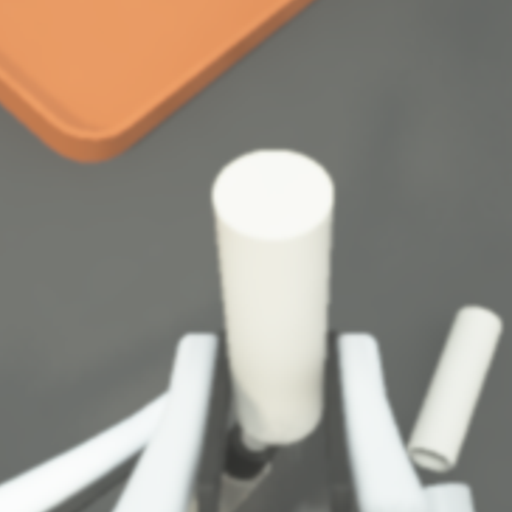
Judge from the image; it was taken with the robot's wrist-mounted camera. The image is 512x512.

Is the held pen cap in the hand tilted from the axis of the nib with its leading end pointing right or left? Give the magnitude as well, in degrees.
14° right
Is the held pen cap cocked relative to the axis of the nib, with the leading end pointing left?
no
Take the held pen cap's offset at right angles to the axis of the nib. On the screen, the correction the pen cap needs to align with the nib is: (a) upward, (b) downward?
(a) upward
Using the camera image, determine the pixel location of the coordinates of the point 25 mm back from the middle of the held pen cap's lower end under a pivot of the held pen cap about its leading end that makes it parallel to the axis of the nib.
(321,349)
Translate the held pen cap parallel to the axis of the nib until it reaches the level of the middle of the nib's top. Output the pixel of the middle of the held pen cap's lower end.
(259,431)
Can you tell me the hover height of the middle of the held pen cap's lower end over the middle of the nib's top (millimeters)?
13.7
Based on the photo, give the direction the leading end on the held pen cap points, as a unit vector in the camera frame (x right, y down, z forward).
[0.00, 0.55, 0.83]
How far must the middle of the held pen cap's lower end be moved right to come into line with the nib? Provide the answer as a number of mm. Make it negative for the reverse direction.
1.2
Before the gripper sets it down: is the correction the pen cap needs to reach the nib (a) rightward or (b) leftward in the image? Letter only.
a
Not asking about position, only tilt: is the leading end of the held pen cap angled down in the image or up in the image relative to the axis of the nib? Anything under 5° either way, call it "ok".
down
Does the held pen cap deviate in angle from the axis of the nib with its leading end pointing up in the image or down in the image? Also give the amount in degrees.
11° down
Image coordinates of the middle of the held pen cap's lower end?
(278,406)
